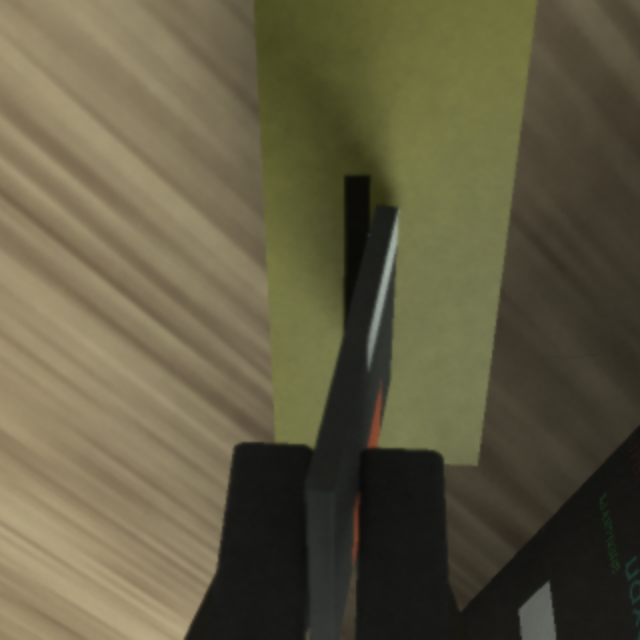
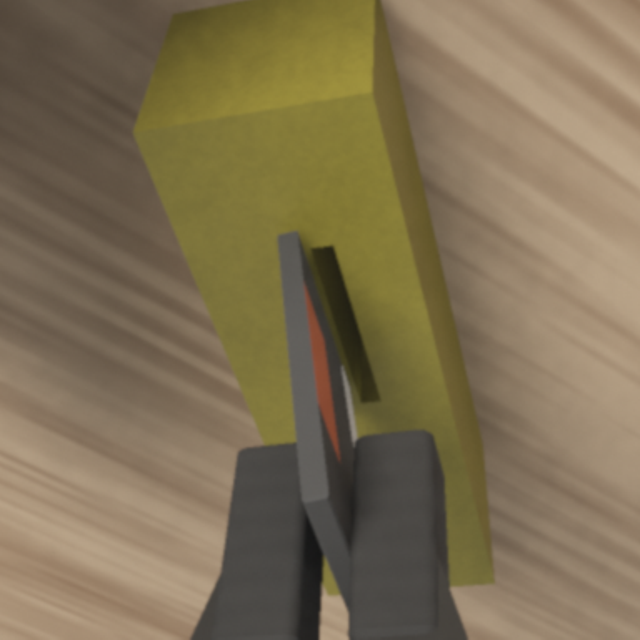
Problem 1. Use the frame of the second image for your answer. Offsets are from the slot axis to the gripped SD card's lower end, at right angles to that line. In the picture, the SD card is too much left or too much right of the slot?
Too much left
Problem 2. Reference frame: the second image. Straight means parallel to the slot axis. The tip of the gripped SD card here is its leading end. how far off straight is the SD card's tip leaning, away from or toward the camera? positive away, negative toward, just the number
+2°
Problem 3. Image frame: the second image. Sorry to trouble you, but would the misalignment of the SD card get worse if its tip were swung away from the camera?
Yes
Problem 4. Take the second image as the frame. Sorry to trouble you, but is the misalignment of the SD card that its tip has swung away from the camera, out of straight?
Yes
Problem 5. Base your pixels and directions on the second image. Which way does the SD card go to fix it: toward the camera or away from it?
Away from the camera, 2.1 mm.
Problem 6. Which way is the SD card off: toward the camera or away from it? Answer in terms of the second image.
Toward the camera, 2.1 mm.
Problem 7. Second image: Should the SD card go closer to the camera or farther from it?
Farther
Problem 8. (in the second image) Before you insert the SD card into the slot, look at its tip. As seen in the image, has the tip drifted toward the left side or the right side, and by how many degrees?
The left side, 8 degrees
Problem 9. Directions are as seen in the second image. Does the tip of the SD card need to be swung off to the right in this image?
Yes.
